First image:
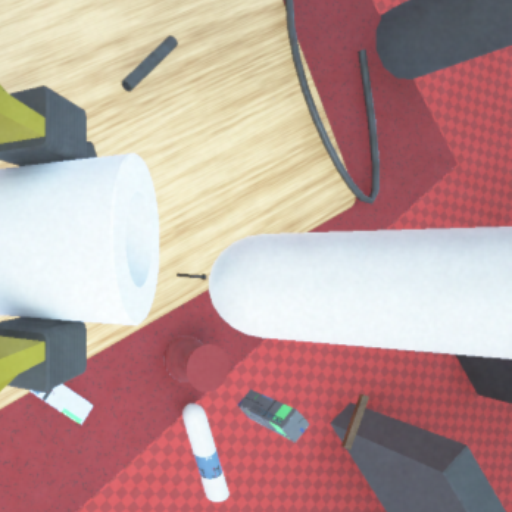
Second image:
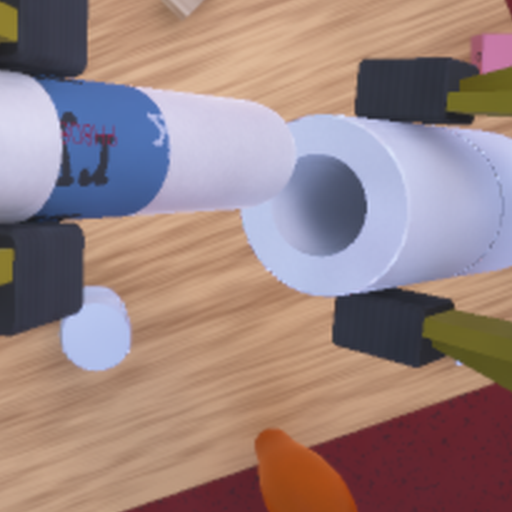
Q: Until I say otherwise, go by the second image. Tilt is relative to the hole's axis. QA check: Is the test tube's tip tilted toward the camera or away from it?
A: The tip is tilted 5° away from the camera.

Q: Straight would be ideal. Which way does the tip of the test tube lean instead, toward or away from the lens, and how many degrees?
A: Away from the lens, 5°

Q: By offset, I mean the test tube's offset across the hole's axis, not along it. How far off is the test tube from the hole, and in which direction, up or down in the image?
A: 8 mm up

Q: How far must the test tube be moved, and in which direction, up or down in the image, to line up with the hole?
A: 8 mm down

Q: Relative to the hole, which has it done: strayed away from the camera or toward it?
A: away

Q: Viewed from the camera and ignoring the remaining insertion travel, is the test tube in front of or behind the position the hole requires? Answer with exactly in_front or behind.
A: behind

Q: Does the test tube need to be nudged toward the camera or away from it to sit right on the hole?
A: Toward it
